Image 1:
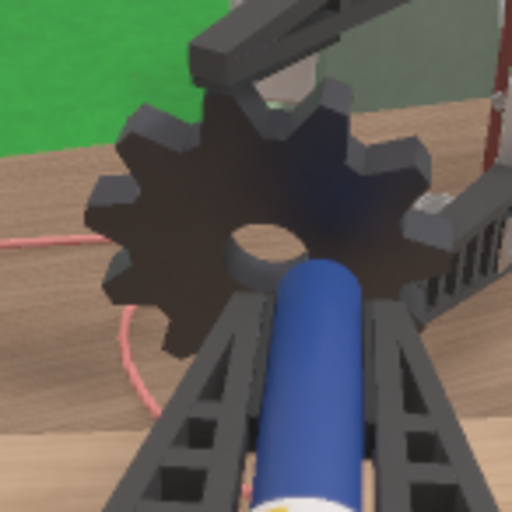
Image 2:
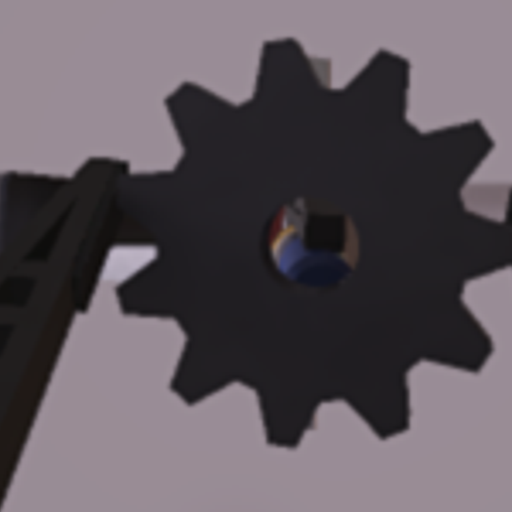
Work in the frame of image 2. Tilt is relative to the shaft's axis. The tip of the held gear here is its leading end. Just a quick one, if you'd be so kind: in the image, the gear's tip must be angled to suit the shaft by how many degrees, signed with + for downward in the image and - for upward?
+3°

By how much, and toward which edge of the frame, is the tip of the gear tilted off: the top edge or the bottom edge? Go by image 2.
3° toward the top edge

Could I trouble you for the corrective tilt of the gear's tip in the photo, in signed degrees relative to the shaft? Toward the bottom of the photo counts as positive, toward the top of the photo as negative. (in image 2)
+3°

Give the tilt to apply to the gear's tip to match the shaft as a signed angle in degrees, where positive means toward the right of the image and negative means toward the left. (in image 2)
-10°

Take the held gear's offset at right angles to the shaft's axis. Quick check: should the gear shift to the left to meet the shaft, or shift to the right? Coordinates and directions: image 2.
It should shift to the right.

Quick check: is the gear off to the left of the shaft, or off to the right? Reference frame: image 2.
It's off to the left.

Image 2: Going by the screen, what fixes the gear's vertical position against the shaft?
Bring it lower

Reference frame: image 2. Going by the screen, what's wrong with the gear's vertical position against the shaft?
It's high

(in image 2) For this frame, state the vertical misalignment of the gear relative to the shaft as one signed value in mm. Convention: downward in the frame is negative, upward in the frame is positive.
+9.3 mm
